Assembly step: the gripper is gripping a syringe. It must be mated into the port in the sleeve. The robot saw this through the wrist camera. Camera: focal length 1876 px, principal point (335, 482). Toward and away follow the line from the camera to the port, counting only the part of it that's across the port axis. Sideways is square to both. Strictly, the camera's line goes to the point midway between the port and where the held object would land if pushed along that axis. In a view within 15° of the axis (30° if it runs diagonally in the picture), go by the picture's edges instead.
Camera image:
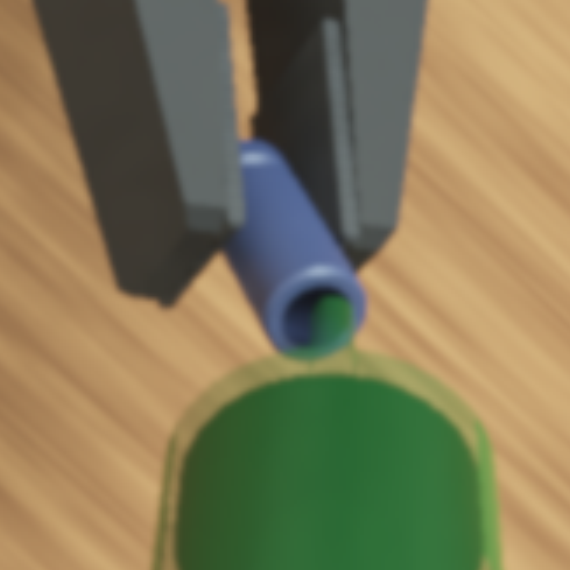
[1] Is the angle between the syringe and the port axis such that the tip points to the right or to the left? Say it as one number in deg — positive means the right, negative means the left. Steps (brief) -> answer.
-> Tip at (333, 313)
20 mm back along its center line: (330, 478)
If it were straight, that would be at (420, 459)
The difference has a component of 87.1 px to the left
At about 14.21 px/mm, that's 87.1 / 14.21 = 6.1 mm
Its back end leans asin(6.1 / 20) = 18° that way, so its tip points to the right
Final answer: 18
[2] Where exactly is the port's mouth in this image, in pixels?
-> (317, 317)
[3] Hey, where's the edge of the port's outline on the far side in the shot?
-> (332, 343)
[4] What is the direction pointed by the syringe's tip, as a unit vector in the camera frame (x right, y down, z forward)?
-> [0.01, -0.65, 0.76]
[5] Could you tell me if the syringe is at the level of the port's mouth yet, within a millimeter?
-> yes
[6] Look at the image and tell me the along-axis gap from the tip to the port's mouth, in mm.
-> 0.7
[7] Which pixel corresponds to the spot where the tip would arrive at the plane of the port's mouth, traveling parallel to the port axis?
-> (331, 308)
